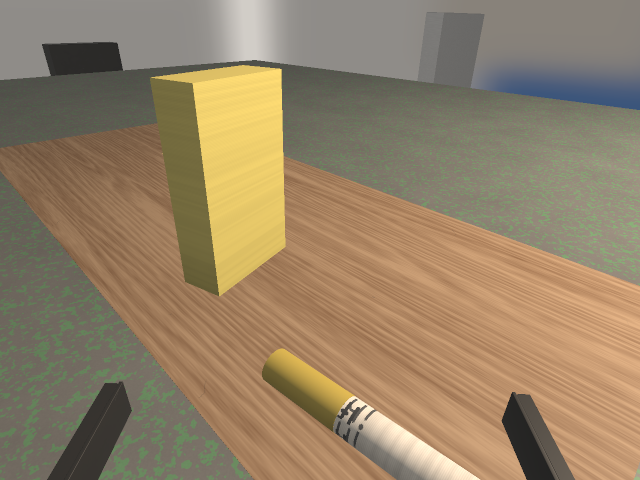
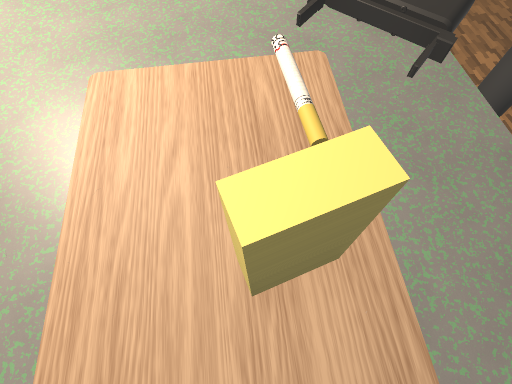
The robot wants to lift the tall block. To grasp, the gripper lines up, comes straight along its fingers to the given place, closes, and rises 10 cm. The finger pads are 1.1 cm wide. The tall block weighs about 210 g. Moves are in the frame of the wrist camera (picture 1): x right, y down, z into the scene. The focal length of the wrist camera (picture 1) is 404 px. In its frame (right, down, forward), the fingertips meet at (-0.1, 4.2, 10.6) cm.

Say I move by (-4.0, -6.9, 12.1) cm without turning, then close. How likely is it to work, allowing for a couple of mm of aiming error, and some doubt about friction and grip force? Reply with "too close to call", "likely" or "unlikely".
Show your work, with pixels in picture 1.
Open fingertips: (159, 189) and (335, 194)
Their height above the table: 6.0 cm
Way in: clear.
The fingers overlap it by 1.8 cm from their tips.
Width at the pads: 3.0 cm
Once gripped, the pads press on it about 5° from head-on.
Weight: about 210 g
Center of mass: (231, 179)
The pads can hold that.
Answer: likely

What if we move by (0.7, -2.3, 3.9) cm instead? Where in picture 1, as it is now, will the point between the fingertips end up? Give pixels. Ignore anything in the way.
(336, 294)

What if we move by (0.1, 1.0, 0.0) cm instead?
(320, 437)

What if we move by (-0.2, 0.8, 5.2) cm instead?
(313, 368)
